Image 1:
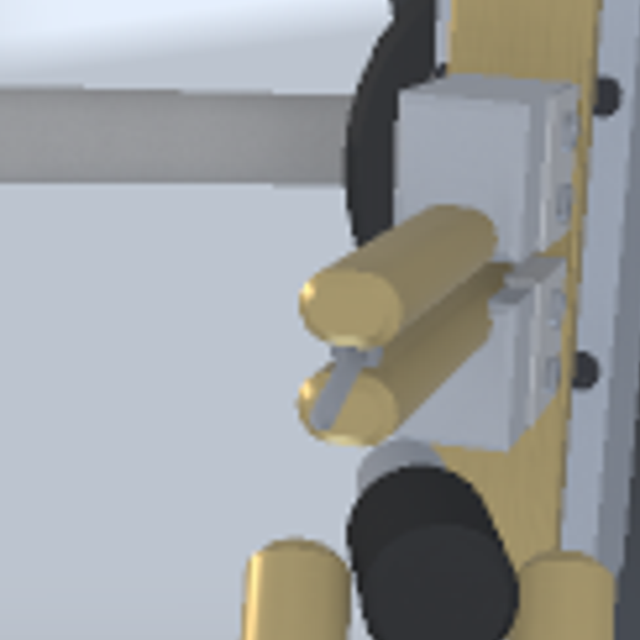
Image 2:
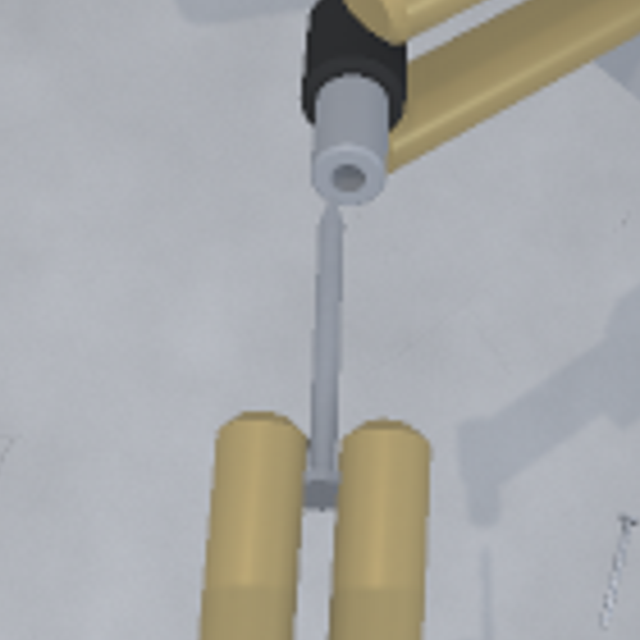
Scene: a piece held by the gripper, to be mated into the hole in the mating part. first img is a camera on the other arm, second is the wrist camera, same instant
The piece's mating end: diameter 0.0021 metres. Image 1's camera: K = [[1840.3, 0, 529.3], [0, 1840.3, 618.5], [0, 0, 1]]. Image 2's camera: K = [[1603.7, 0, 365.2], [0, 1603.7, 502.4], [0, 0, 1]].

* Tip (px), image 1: [316, 428]
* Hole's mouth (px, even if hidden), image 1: [401, 481]
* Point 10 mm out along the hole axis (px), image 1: [388, 441]
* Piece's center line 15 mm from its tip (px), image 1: [340, 383]
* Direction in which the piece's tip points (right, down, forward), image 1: [-0.02, 0.35, -0.94]
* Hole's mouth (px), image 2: [347, 178]
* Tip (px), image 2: [332, 195]
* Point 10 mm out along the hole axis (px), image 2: [343, 253]
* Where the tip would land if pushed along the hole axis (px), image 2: [337, 125]
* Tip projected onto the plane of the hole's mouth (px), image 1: [324, 465]

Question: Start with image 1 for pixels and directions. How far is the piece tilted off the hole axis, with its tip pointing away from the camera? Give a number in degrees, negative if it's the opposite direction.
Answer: -5

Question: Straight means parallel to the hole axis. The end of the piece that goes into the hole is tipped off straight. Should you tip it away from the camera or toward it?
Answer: away

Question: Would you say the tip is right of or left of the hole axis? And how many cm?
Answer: 0.51 cm left

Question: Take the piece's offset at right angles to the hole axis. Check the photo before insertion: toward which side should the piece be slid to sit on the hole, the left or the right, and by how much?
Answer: The right, 5.1 mm

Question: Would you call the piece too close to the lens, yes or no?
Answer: Yes

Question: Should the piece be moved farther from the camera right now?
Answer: Yes

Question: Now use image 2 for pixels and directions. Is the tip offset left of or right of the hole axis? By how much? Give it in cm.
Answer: 0.12 cm left

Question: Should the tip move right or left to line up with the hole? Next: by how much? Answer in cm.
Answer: 0.12 cm right

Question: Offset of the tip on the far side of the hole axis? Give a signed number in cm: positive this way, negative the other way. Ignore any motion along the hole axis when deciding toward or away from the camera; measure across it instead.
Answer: -0.56

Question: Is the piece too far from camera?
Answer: No
